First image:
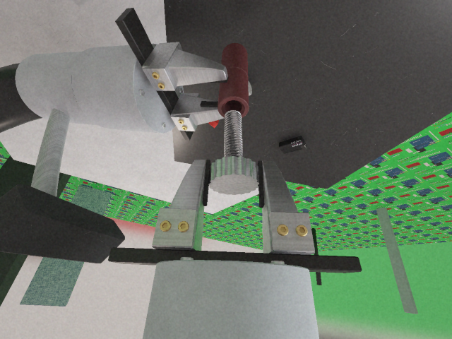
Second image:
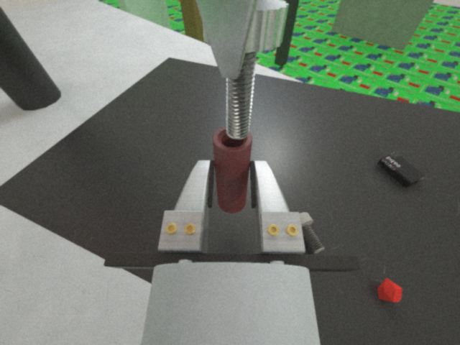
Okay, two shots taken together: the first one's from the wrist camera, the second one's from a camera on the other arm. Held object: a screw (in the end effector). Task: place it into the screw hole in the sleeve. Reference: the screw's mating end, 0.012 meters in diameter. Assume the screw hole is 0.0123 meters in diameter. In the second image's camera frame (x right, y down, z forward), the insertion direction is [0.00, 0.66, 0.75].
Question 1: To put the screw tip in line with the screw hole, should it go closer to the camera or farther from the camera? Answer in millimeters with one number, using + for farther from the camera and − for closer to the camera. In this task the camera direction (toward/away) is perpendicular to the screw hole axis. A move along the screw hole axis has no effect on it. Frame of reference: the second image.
0.5

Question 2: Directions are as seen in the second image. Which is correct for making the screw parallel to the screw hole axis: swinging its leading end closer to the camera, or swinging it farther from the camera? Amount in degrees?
2° farther

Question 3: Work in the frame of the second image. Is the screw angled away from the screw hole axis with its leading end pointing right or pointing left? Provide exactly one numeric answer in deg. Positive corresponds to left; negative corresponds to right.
1

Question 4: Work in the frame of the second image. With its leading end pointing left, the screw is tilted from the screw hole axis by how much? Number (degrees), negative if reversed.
1

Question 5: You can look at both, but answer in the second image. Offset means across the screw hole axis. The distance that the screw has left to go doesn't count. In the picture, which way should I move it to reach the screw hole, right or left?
left
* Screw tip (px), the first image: (232, 115)
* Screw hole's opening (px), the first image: (233, 109)
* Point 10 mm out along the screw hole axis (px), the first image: (232, 120)
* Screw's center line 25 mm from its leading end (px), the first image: (233, 145)
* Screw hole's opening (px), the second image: (232, 137)
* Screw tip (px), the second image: (237, 132)
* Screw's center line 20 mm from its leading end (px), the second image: (239, 96)
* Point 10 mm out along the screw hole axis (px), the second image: (232, 121)
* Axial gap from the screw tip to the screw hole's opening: 3.4 mm
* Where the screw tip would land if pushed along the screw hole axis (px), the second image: (237, 137)
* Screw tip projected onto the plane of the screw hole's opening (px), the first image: (233, 112)

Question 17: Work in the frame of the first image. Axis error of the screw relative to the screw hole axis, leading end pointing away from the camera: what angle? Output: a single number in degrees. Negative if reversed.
-1

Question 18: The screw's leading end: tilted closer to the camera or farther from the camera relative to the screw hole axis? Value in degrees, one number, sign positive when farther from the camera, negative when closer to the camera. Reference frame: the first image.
-1
